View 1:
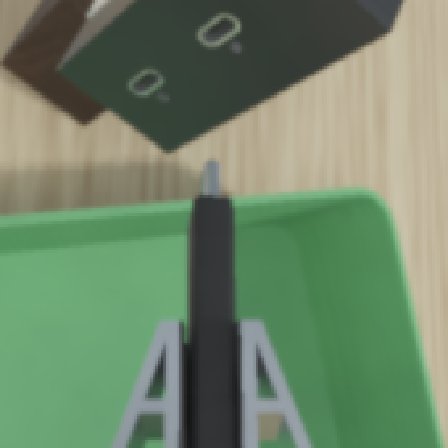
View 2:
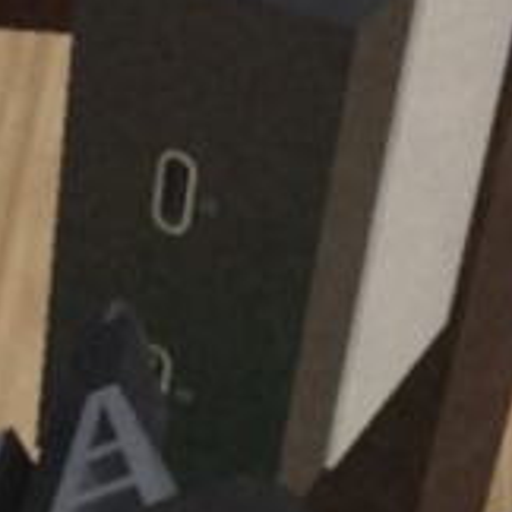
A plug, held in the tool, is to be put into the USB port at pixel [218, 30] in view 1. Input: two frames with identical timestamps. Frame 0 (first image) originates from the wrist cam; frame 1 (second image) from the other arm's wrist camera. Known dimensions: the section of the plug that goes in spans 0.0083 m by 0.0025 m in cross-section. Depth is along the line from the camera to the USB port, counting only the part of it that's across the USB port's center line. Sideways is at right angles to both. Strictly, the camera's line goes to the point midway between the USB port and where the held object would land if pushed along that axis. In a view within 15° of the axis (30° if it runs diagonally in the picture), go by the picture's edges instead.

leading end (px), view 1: [209, 172]
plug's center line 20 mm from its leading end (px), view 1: [210, 292]
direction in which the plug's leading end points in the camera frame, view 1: [0.01, -0.90, 0.44]
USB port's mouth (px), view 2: [174, 192]
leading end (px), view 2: [133, 335]
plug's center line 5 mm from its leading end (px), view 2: [126, 361]
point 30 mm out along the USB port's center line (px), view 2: [26, 355]
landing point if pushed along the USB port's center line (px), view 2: [253, 198]
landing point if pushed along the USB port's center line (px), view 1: [265, 56]
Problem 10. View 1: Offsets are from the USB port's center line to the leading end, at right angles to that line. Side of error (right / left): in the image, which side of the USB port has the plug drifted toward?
Right
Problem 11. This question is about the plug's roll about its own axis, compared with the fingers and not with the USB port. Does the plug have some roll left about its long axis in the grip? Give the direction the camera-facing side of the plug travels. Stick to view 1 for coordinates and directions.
no
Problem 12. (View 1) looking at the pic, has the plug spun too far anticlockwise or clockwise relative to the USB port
anticlockwise
